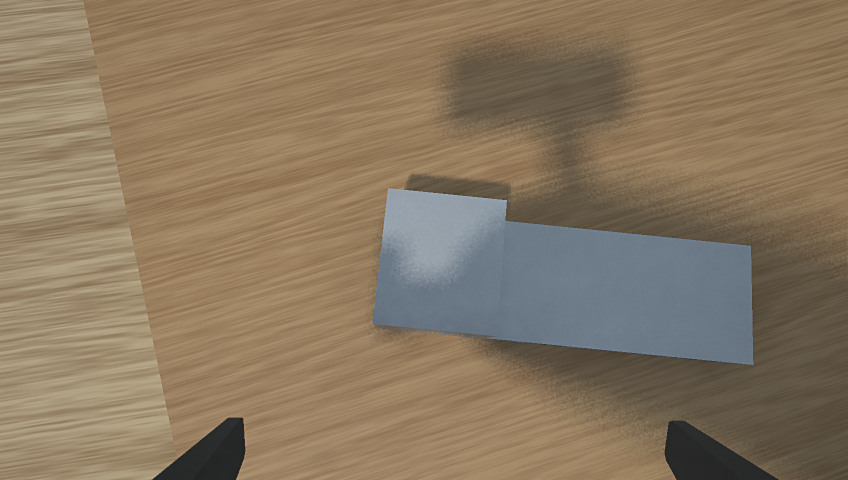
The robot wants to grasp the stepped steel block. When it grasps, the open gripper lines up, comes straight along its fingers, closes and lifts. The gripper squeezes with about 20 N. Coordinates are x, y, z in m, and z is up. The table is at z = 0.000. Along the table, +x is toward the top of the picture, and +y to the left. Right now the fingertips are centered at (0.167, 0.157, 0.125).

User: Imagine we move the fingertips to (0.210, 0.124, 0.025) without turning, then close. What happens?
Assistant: A finger hits the stepped steel block on the way in.

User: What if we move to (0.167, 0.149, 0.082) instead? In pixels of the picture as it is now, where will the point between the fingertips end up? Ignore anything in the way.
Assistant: (470, 412)

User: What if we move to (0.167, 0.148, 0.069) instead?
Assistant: (470, 407)

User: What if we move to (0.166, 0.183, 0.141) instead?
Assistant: (313, 455)

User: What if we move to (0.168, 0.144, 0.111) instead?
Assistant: (508, 418)

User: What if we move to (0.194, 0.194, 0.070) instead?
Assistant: (320, 315)

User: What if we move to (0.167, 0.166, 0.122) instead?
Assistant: (409, 434)
